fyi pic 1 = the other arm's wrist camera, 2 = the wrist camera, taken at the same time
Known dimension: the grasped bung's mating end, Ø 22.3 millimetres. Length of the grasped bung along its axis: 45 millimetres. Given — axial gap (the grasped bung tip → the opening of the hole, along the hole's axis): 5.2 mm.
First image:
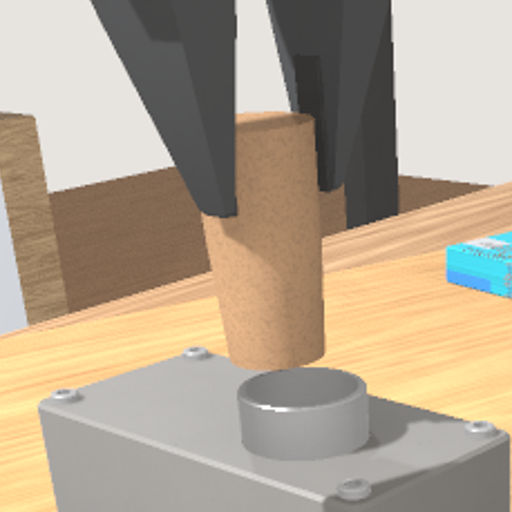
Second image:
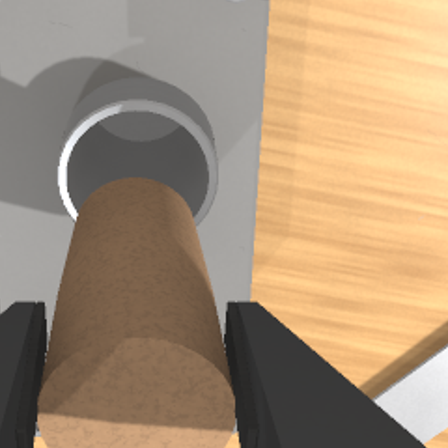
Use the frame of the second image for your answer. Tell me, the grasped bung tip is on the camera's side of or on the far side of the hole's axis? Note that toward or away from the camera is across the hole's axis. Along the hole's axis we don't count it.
far side
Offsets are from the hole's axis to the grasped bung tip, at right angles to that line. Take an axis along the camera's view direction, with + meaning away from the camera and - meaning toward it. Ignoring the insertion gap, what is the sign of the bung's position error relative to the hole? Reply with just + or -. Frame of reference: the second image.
+
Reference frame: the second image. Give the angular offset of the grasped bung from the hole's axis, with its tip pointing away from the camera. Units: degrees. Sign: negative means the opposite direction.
-1
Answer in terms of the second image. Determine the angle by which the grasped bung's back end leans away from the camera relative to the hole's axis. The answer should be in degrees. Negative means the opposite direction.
+1
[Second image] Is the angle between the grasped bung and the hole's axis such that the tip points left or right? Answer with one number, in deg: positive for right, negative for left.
-1
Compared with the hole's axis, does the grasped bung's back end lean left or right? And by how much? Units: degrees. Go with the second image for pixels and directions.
right, 1°
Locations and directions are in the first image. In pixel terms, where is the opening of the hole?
[301, 386]
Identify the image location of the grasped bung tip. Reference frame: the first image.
[277, 355]
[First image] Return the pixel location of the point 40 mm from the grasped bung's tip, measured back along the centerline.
[253, 149]
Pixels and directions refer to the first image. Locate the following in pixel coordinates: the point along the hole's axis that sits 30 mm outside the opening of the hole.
[289, 236]
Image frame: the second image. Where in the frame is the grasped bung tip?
[134, 232]
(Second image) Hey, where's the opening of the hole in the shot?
[137, 180]
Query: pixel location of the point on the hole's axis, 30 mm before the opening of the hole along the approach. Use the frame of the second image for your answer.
[133, 275]
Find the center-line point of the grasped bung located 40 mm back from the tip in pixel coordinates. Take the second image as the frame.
[136, 390]
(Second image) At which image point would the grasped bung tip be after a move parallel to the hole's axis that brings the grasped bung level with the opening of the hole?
[135, 217]
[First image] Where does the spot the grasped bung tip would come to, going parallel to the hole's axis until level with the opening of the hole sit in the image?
[280, 379]
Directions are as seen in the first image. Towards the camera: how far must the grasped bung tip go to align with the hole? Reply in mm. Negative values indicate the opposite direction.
+5
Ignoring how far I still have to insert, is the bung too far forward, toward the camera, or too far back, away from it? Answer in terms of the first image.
It's too far back.
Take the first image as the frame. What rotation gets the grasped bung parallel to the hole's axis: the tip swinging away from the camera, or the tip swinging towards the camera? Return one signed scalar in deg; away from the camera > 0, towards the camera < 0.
0
